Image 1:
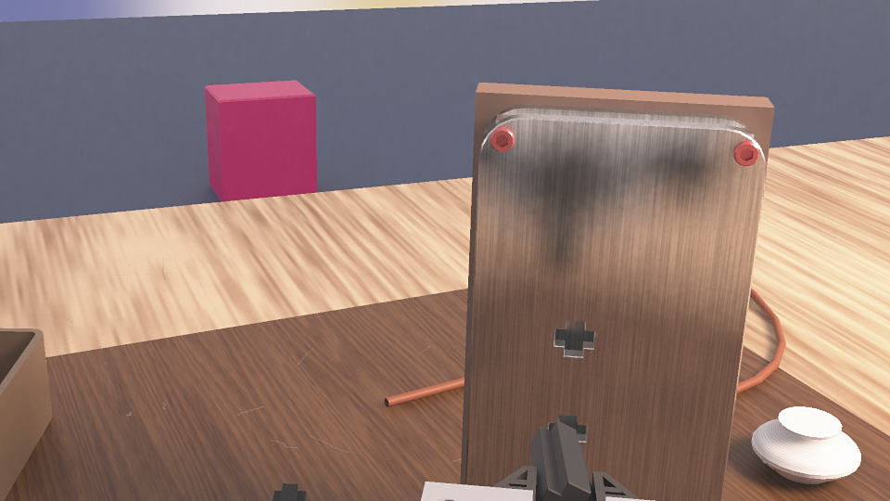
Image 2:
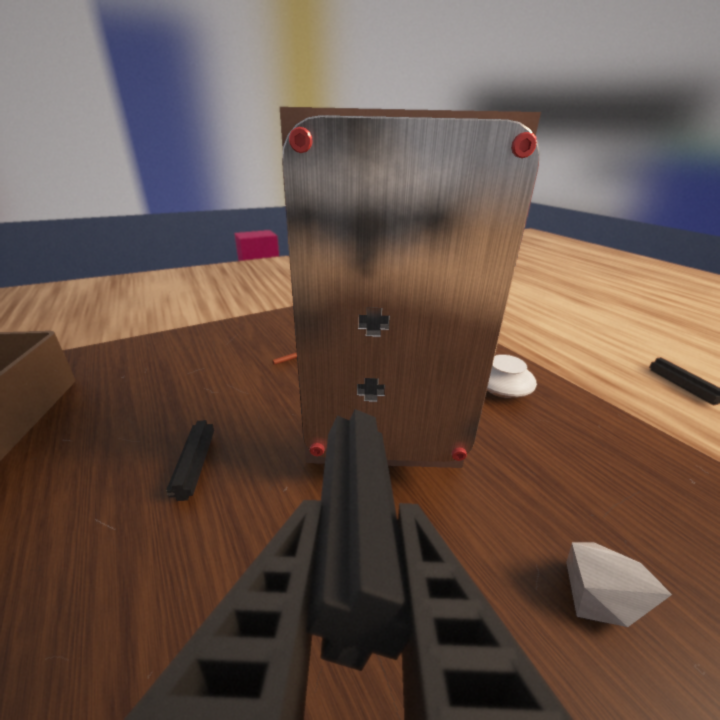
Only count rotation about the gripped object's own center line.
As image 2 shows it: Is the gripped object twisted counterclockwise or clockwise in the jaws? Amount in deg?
clockwise, 23°
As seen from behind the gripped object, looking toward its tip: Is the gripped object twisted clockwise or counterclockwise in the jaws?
clockwise
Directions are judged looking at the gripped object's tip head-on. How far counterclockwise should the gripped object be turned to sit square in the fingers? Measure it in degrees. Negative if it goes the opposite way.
-23
